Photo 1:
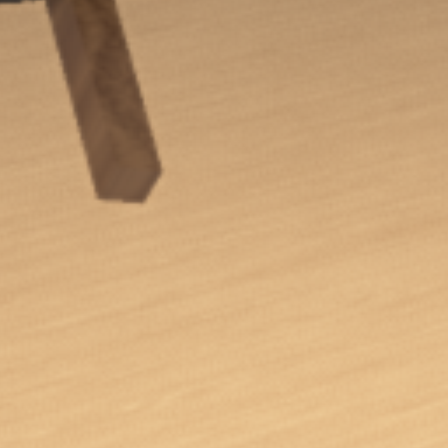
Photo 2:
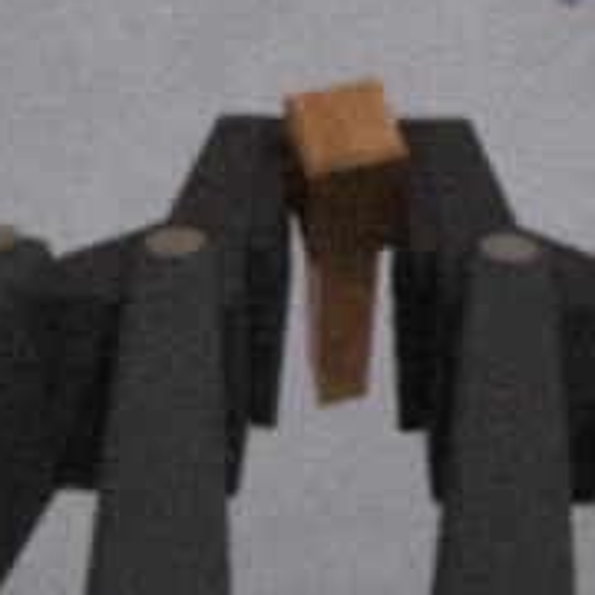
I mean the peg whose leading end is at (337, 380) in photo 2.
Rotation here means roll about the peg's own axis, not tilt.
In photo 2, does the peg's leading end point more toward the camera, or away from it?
away
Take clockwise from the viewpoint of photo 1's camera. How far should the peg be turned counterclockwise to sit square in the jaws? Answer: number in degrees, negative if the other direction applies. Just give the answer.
16
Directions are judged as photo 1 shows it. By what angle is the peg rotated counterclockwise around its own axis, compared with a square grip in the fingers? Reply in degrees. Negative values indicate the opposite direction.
-16
